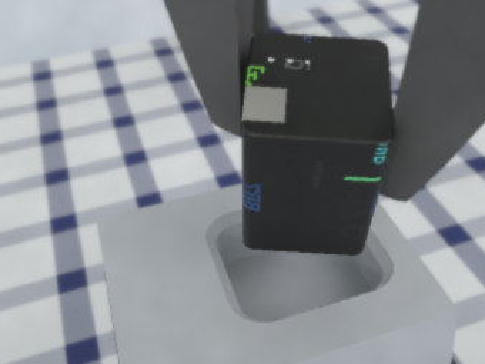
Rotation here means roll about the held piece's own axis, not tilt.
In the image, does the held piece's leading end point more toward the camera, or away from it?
Away
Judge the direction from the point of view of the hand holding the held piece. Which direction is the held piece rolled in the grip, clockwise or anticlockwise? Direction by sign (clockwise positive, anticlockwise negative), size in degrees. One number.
-23
